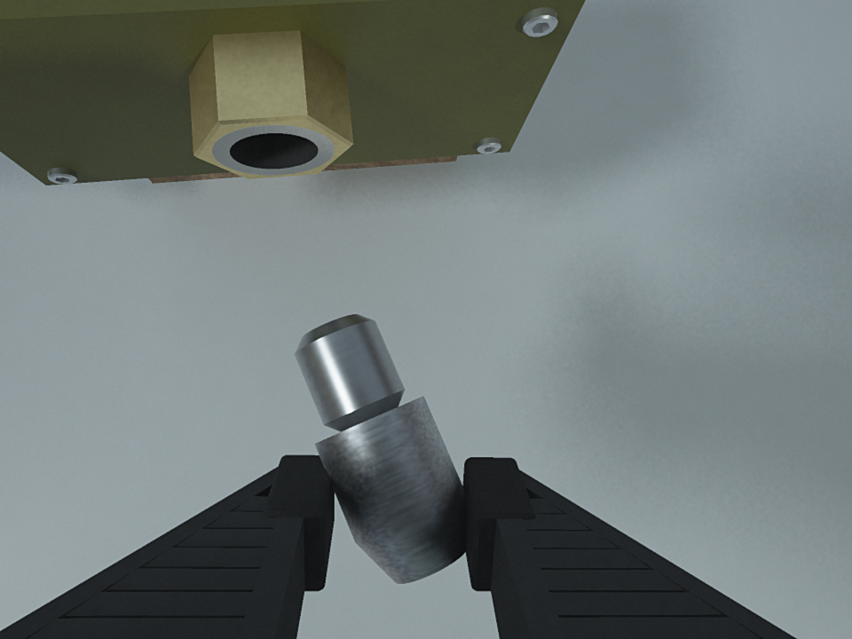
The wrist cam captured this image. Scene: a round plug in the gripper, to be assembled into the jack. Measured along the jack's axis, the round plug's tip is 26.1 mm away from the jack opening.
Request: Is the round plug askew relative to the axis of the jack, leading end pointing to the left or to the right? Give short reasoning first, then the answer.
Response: Leading end at (330, 326)
30 mm back along its center line: (416, 529)
If it were straight, that would be at (350, 549)
The difference has a component of 67.4 px to the right
At about 7.5 px/mm, that's 67.4 / 7.5 = 9.0 mm
Its tail end leans asin(9.0 / 30) = 17° that way, so its leading end points to the left
Answer: Left
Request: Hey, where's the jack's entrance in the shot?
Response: (274, 152)
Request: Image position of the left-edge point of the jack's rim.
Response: (229, 153)
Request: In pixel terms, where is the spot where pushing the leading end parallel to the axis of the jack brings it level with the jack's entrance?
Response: (314, 149)
